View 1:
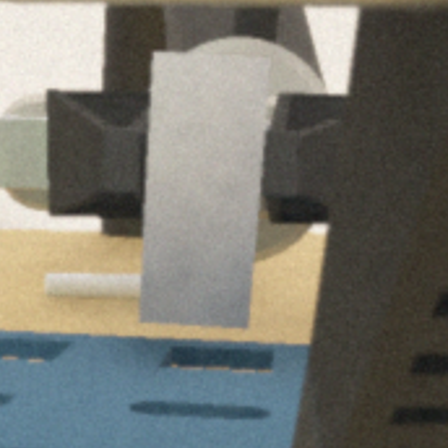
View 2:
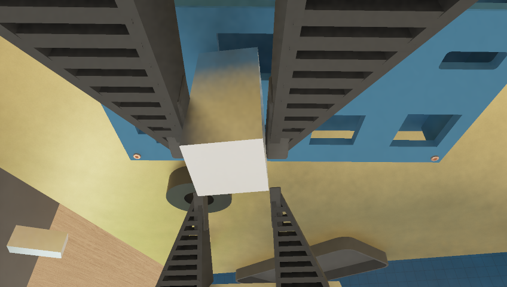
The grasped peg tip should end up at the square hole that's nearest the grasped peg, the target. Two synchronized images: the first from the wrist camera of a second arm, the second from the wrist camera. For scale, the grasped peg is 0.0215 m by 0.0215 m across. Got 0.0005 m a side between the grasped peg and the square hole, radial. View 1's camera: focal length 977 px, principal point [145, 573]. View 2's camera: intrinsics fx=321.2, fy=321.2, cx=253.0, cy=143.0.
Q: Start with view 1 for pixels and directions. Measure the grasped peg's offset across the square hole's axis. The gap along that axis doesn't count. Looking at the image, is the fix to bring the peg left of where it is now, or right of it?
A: The fix is to bring it right.
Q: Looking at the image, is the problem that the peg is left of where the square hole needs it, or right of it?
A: It's left of it.
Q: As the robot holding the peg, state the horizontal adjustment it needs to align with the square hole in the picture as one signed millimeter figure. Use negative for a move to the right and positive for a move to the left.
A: -6 mm
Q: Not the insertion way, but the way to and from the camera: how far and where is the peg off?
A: 2 mm too close to the camera
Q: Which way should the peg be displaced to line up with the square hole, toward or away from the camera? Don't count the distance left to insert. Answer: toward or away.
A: away
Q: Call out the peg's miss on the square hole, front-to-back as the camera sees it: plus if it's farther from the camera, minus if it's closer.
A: -2 mm
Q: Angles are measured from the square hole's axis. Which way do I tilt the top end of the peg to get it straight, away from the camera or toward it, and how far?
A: Toward the camera, 9 degrees
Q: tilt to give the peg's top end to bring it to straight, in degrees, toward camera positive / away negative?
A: +9°
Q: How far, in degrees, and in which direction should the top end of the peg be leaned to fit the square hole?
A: 2° to the left
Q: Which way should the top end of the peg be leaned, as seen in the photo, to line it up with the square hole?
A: Left
